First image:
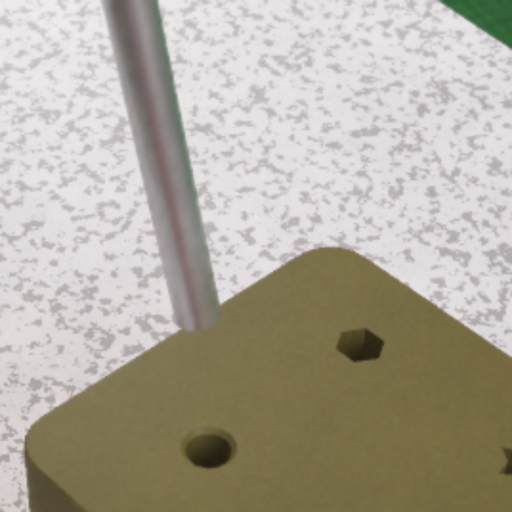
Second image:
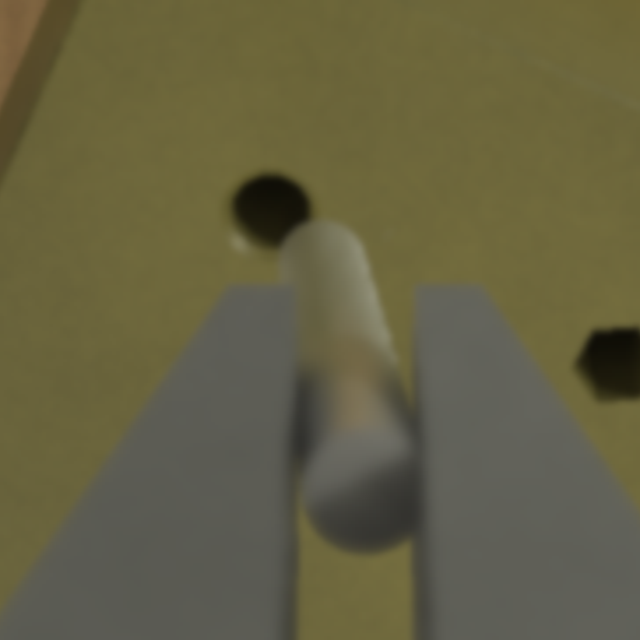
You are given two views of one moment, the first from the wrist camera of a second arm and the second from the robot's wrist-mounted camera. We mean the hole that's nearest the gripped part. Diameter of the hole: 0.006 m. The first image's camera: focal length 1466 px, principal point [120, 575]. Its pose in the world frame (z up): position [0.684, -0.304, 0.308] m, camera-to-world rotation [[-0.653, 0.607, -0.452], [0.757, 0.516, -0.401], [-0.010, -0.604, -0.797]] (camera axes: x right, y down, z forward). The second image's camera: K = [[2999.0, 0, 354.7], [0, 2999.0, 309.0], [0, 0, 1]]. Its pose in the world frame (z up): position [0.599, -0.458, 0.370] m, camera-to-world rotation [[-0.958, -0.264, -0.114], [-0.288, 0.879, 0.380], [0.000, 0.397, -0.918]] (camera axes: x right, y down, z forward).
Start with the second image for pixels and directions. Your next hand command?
Swing the gripped part's rear end 14 degrees further from the camera, pivoting on its tip. Move the gripped part 0.004 m to the left and 0.004 m further from the camera. Then guide it straight in.
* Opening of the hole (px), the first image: [208, 447]
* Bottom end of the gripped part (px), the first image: [198, 316]
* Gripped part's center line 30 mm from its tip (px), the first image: [148, 88]
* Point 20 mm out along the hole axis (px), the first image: [215, 332]
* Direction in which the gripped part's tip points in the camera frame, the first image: [0.21, 0.69, 0.69]
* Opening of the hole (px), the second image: [270, 215]
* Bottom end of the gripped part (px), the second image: [321, 263]
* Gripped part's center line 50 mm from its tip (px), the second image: [350, 410]
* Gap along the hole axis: 0.018 m
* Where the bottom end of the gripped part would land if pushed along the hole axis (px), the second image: [324, 167]
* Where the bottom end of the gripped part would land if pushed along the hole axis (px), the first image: [193, 418]
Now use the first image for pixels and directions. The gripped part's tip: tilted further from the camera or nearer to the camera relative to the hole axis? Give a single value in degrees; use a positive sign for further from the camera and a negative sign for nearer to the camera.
-7
